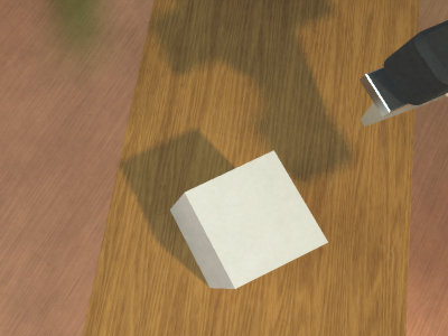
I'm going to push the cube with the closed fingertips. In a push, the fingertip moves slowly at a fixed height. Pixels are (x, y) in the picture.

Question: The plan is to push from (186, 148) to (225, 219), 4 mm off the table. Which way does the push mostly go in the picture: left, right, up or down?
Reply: down

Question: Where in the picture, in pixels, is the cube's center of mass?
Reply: (239, 224)

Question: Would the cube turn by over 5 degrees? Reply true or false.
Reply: false
